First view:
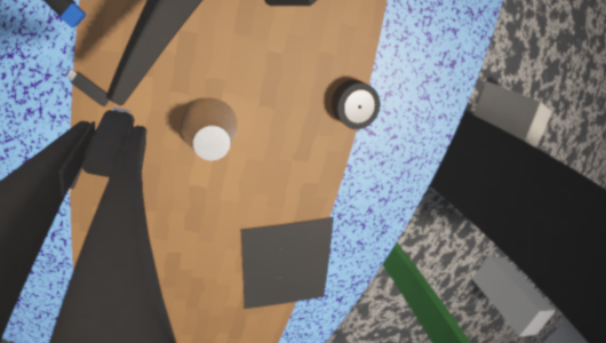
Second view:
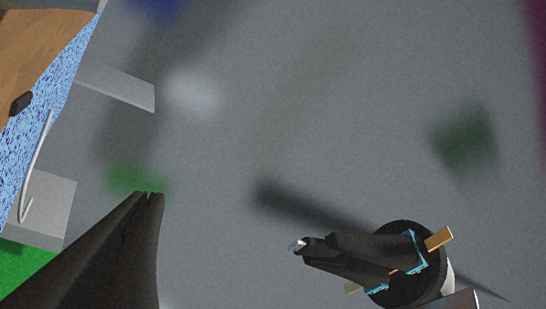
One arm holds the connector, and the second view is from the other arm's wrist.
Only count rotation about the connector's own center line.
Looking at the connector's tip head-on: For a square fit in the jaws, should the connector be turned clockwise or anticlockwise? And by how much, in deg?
clockwise, 6°
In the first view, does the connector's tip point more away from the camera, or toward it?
away
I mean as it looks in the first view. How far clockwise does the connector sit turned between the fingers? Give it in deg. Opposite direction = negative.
6
